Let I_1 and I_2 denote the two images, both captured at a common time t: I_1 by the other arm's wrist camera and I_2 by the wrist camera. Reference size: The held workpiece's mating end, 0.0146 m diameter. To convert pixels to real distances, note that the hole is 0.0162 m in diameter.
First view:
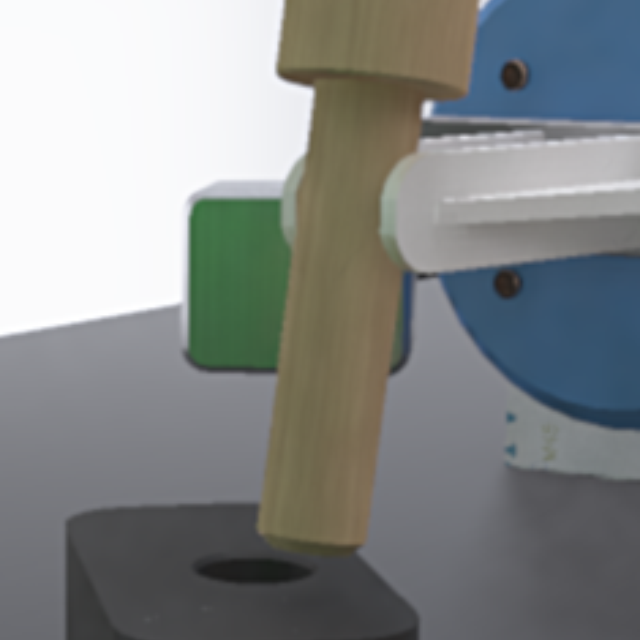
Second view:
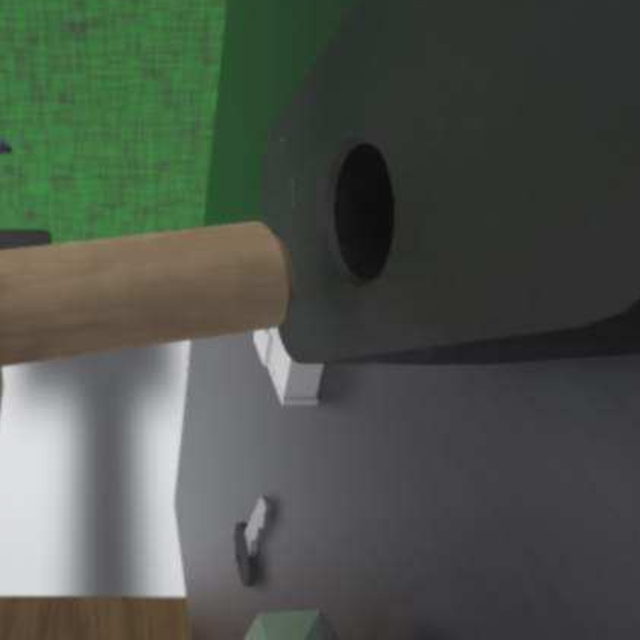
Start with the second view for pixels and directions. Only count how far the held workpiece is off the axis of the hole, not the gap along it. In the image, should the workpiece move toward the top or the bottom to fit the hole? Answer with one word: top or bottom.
top
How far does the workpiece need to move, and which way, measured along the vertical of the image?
7.8 mm toward the top
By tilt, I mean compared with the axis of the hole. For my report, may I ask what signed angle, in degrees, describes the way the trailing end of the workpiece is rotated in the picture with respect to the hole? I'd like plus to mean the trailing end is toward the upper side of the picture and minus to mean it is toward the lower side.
-7°
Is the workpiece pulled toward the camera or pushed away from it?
pushed
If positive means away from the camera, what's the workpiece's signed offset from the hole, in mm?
+12.1 mm
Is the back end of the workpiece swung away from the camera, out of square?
No
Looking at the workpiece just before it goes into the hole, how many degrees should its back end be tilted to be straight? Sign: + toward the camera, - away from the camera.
-8°
